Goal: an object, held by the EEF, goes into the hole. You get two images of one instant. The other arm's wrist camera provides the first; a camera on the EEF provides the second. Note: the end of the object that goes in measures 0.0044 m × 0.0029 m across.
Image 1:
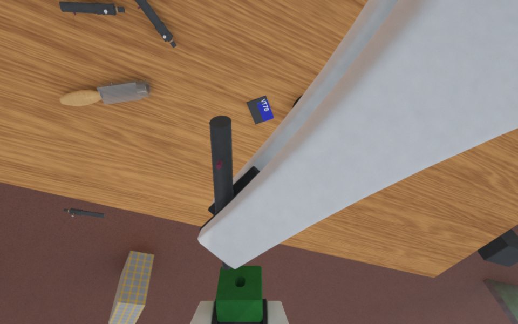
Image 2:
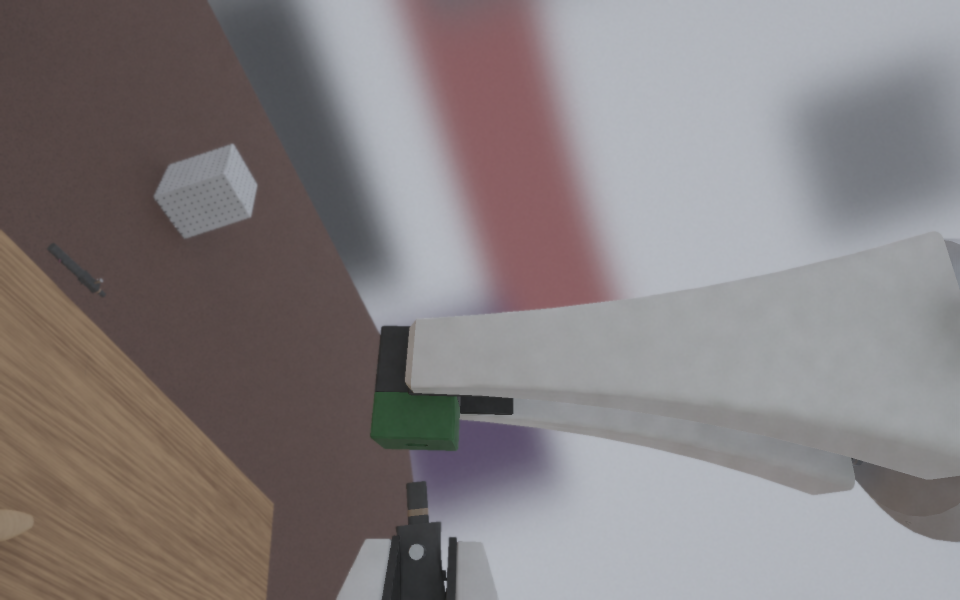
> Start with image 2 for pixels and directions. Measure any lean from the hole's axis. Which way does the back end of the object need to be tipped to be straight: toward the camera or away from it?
The back end needs to be tipped away from the camera.
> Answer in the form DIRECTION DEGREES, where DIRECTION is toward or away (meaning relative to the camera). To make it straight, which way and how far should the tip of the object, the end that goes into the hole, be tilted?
toward 2
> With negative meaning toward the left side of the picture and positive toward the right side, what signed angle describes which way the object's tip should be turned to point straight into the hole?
+8°
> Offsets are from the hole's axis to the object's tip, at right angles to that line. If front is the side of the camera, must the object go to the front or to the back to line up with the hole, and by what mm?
To the front, 4 mm.
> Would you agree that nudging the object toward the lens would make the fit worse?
No
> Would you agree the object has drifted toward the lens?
No
